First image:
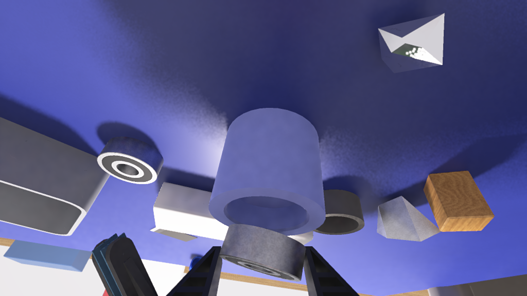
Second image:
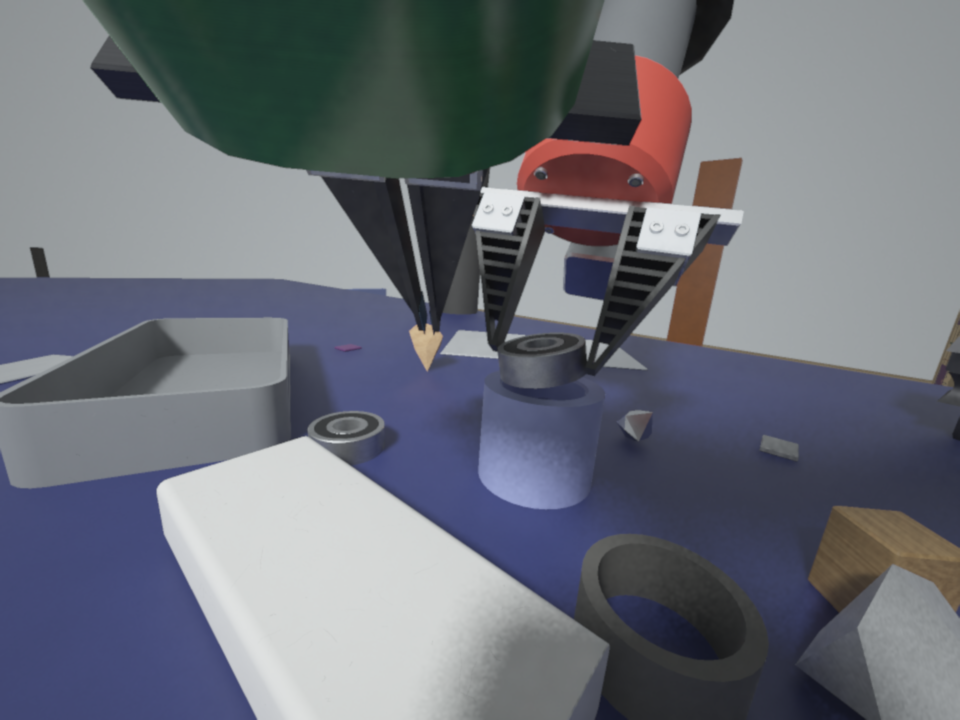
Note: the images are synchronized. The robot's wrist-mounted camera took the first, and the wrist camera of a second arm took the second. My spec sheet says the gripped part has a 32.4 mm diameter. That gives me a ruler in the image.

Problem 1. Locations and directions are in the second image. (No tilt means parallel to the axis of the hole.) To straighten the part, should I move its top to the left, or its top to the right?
Top to the right

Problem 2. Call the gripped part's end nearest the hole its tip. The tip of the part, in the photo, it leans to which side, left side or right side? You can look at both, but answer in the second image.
right

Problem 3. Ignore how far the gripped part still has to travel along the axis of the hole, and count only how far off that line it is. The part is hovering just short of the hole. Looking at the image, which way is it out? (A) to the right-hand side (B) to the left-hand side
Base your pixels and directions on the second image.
B

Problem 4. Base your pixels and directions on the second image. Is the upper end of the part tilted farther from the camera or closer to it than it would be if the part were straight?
closer

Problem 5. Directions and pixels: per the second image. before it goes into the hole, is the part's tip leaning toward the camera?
no

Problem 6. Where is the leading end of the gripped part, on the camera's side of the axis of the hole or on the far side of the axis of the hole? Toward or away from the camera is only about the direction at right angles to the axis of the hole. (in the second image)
camera's side

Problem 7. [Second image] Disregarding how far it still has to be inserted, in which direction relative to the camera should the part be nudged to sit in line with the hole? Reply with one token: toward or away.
away
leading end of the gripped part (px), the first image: (266, 238)
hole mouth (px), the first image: (266, 216)
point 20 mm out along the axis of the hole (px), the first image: (261, 271)
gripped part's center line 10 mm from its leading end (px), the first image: (259, 265)
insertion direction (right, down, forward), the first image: [0.09, -0.76, 0.64]
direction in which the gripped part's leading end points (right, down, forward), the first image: [0.26, -0.80, 0.54]
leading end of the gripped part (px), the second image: (543, 372)
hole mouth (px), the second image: (543, 384)
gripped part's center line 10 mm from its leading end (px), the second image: (540, 346)
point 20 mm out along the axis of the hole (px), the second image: (548, 335)
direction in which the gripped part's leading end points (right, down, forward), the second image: [0.14, 0.95, 0.28]
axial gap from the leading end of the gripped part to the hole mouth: 7 mm
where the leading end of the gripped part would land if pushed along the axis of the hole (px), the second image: (541, 389)
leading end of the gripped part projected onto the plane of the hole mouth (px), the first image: (267, 222)

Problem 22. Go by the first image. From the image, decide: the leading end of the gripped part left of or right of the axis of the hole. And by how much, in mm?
right, 1 mm

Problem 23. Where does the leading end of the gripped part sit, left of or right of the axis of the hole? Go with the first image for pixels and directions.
right

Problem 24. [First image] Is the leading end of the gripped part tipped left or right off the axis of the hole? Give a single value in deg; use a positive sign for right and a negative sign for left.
10

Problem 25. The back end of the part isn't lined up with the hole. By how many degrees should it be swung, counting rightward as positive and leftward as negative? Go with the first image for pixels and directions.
+10°
